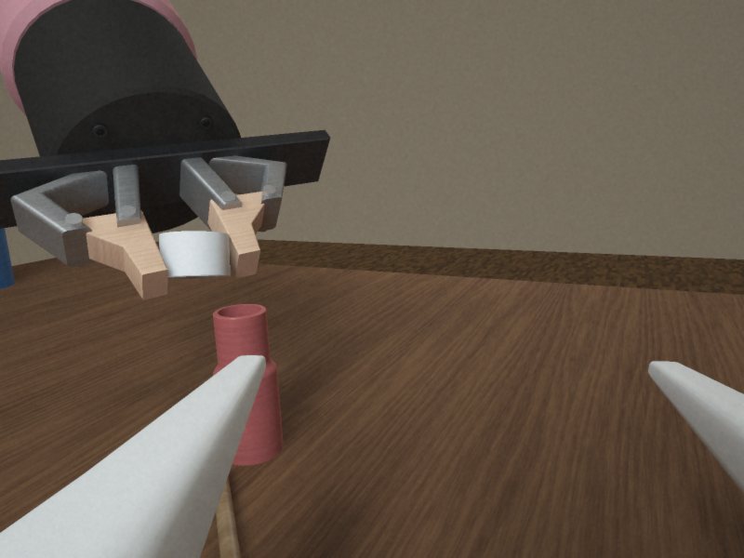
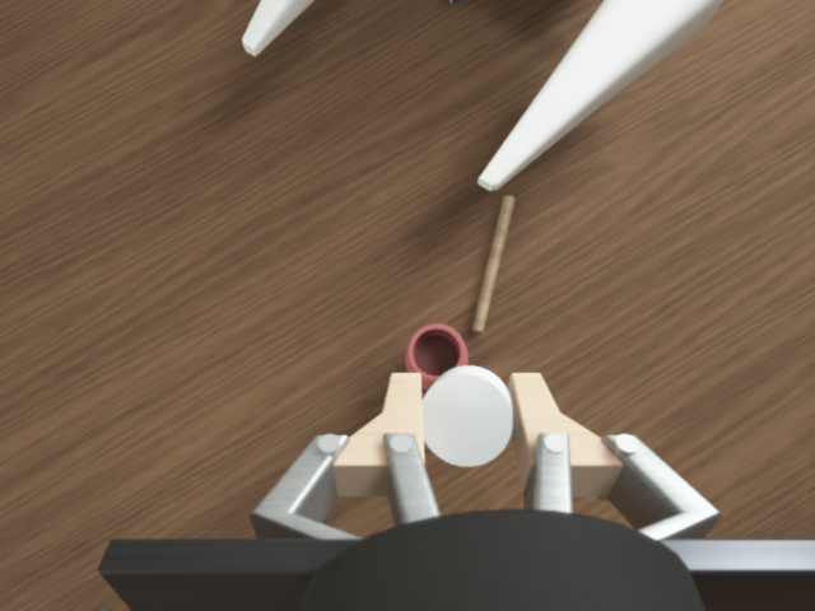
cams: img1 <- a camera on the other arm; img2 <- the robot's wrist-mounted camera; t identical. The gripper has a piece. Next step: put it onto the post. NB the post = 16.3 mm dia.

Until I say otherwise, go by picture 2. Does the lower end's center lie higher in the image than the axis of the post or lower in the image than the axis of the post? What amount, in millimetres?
lower, 15.1 mm
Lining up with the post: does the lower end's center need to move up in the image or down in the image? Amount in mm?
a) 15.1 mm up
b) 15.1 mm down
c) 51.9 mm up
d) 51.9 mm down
a
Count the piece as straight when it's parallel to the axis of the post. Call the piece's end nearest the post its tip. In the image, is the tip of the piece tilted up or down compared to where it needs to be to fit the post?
up
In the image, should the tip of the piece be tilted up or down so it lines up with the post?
down
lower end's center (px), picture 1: [195, 277]
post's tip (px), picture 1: [239, 310]
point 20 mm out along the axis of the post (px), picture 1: [233, 247]
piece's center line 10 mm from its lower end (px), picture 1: [194, 246]
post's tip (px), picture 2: [436, 352]
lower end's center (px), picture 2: [469, 407]
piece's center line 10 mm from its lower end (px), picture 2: [466, 416]
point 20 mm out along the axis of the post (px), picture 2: [436, 344]
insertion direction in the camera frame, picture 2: [0.07, 0.18, 0.98]
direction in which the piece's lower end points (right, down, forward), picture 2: [0.21, -0.03, 0.98]
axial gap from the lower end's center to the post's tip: 9.3 mm
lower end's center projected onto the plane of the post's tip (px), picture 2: [467, 407]
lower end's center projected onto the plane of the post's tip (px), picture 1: [198, 305]
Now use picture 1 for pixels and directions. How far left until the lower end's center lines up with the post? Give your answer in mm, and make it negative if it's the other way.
-12.3
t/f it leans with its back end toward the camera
false
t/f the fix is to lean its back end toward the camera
true
